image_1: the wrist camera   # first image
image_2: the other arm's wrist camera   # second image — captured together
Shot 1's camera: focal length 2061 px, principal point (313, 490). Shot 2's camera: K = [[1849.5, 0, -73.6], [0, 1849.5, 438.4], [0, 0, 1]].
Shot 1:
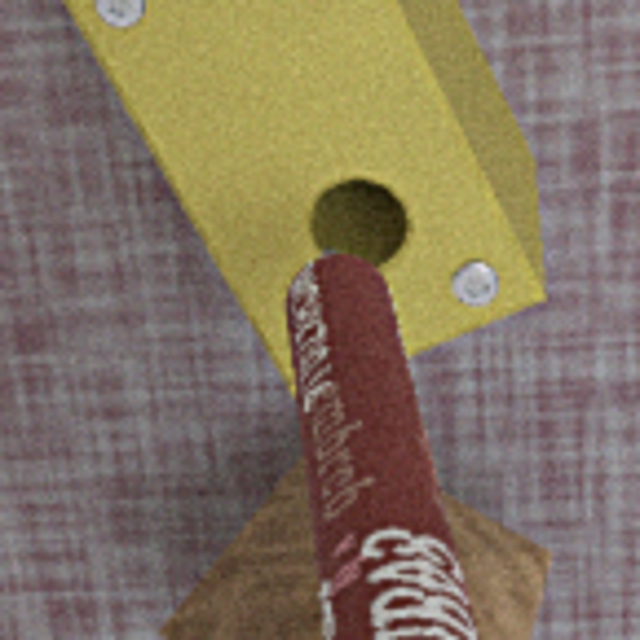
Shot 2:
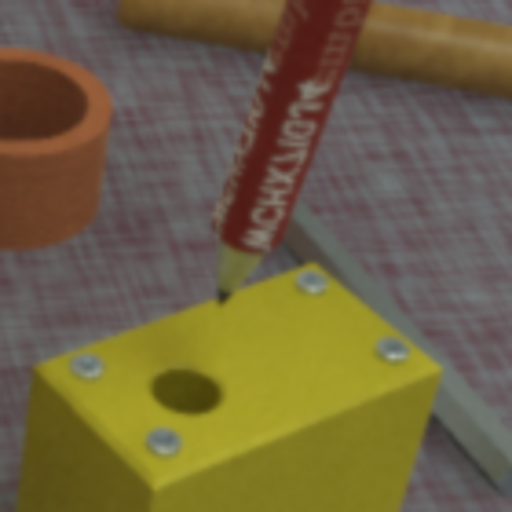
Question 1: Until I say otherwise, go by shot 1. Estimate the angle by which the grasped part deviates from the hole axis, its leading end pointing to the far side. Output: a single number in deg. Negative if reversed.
5

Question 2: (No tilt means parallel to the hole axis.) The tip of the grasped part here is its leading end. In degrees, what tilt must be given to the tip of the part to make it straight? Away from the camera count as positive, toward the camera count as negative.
-5°

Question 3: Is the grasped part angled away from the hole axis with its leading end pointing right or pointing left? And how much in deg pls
left, 6°

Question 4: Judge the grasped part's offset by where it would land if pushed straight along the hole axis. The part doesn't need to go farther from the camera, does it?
Yes, it does.

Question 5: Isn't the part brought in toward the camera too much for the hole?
Yes
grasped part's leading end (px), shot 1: (328, 252)
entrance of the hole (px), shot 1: (358, 228)
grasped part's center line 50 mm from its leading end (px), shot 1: (371, 480)
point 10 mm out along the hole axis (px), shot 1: (353, 268)
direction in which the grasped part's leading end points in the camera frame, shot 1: [-0.06, -0.44, 0.90]
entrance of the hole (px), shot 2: (186, 388)
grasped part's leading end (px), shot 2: (220, 303)
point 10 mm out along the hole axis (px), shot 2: (197, 333)
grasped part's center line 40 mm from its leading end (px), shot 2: (304, 70)
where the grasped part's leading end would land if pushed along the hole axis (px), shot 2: (205, 377)
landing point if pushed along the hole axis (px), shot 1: (336, 198)

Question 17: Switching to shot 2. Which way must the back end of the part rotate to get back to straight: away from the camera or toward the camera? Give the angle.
Away from the camera, 5°
